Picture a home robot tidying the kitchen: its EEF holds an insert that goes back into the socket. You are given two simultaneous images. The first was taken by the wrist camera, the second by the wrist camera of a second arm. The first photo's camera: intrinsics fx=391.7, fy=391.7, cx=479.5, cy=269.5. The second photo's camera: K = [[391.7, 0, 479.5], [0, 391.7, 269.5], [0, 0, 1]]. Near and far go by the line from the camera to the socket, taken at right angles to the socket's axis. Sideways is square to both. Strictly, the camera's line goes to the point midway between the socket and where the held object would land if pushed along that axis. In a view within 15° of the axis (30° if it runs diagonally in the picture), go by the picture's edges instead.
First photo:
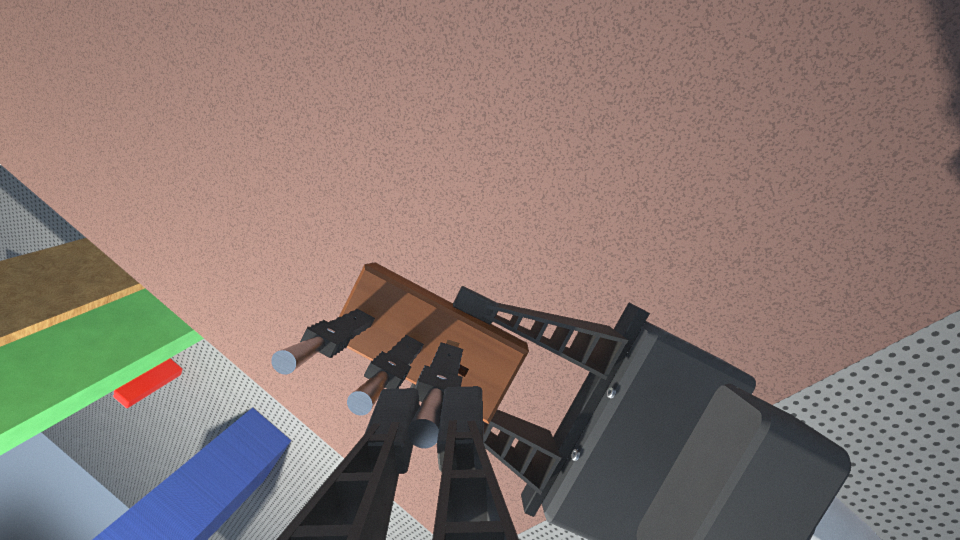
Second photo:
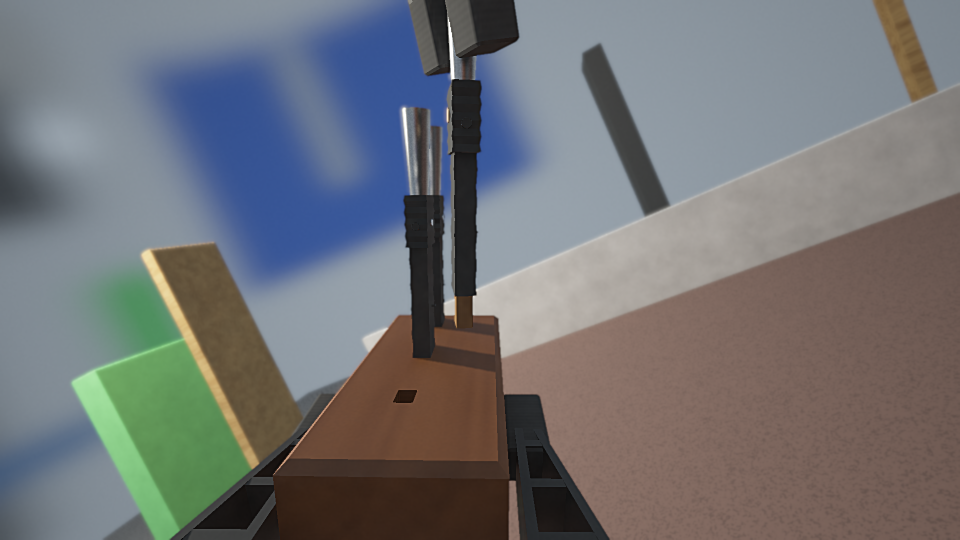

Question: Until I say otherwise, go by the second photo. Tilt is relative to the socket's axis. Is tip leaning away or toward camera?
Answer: away

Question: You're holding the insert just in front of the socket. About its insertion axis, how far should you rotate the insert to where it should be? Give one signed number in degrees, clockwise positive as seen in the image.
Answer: +10.3°

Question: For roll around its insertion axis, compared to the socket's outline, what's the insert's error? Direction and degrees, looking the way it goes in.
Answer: Counterclockwise 10.3°

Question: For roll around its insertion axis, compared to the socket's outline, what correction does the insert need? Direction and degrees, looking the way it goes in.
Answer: Clockwise 10.3°

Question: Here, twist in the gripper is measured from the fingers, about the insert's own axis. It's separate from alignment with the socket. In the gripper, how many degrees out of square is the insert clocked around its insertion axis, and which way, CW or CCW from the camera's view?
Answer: 19.3° CW

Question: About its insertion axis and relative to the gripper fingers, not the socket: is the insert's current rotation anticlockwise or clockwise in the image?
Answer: clockwise

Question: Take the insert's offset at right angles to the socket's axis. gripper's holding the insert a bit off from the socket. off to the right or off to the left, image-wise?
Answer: to the right

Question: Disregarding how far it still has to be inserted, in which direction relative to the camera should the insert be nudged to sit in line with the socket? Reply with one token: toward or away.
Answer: toward

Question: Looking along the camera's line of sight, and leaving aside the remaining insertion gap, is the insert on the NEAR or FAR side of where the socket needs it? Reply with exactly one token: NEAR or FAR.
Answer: FAR

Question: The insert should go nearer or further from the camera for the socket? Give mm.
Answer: Nearer, 6.9 mm.
